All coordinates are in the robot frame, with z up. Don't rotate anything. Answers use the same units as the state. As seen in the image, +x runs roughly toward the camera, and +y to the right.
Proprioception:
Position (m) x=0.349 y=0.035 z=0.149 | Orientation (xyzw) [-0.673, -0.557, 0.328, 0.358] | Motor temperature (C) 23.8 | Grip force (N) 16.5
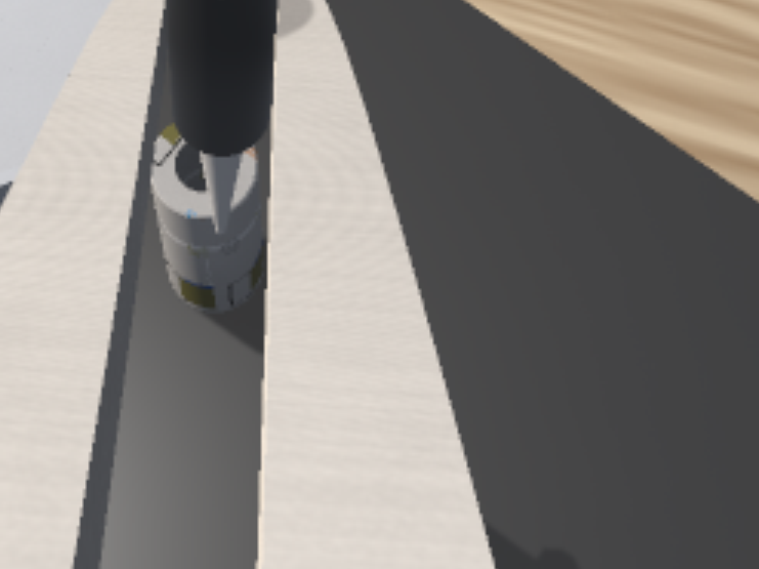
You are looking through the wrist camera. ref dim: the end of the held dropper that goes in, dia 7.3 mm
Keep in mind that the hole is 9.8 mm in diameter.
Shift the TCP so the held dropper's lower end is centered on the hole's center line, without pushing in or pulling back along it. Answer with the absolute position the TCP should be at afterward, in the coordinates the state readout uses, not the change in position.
x=0.326 y=0.033 z=0.149

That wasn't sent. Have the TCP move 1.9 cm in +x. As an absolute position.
x=0.368 y=0.035 z=0.149
